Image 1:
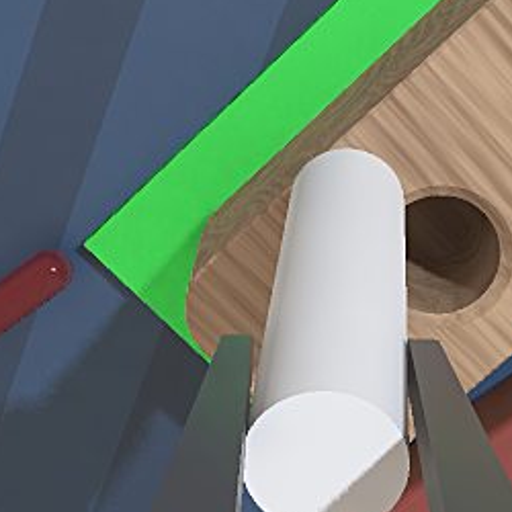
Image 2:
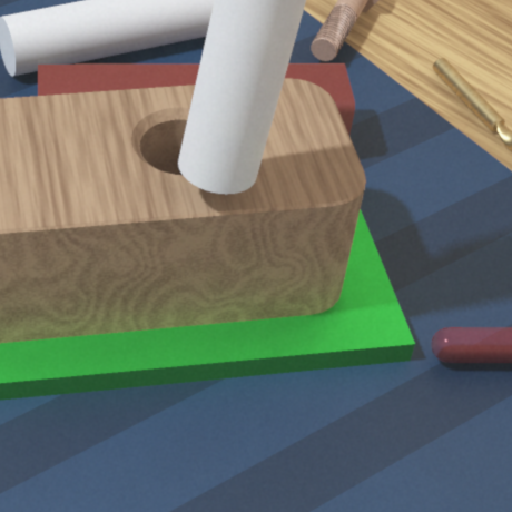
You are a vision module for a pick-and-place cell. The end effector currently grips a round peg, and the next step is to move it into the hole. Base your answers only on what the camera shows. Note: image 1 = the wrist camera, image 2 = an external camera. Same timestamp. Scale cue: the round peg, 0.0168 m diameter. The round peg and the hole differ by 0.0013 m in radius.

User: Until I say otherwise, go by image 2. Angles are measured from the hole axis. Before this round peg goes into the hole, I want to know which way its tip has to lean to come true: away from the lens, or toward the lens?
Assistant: Away from the lens

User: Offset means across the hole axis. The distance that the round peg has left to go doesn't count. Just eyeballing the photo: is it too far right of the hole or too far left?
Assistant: It's too far right.

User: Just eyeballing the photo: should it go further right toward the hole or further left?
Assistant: It should go further left.

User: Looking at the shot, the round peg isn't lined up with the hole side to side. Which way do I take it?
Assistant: Left

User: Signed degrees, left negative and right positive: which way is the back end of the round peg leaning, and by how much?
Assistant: +6°

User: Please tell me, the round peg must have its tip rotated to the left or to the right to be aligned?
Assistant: To the right.

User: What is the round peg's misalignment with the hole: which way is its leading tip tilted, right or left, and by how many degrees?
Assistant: Left, 6 degrees

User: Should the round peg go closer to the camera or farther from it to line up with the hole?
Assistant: Farther
